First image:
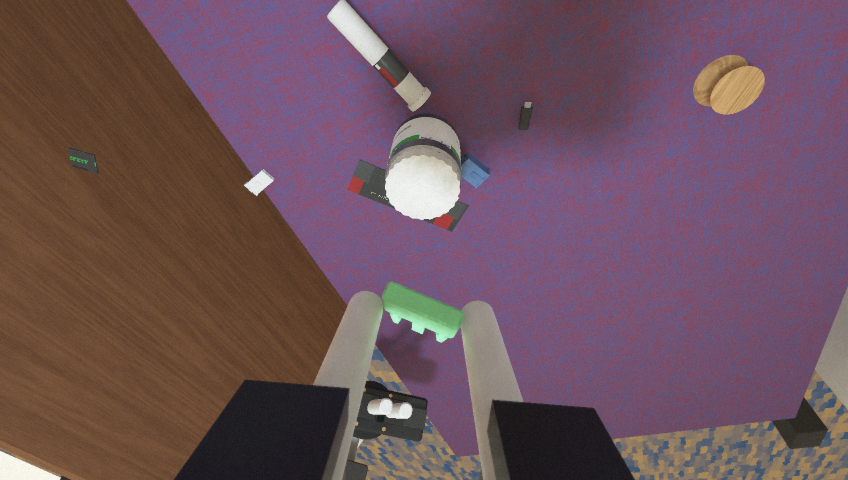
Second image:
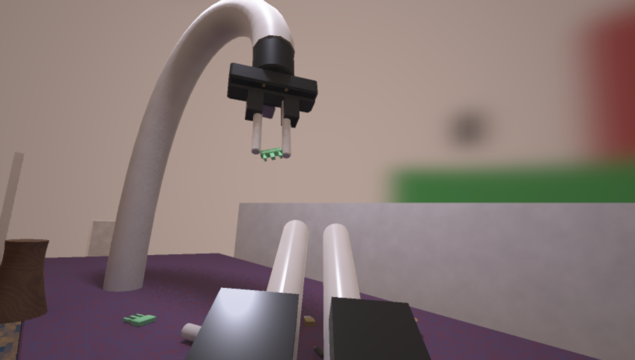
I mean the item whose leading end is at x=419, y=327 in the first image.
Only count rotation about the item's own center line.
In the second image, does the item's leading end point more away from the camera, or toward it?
toward
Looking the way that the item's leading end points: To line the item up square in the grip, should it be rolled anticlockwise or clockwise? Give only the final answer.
anticlockwise
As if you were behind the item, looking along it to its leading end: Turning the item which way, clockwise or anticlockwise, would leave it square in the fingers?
anticlockwise
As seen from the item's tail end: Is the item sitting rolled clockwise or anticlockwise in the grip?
clockwise
